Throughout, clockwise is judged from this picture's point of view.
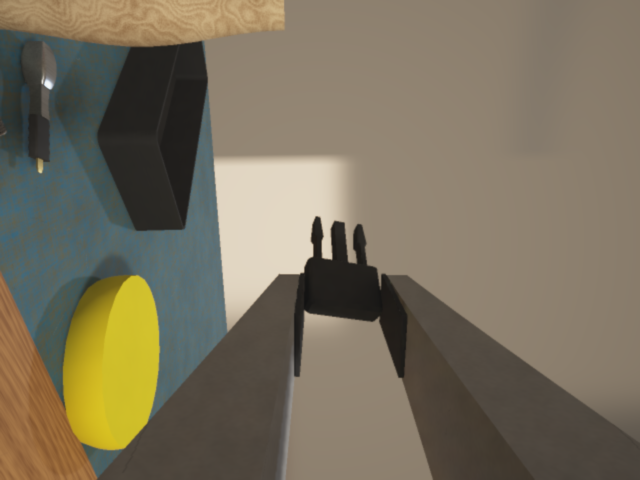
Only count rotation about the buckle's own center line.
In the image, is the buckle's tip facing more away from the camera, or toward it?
away
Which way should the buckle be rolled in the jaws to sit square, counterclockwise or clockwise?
counterclockwise
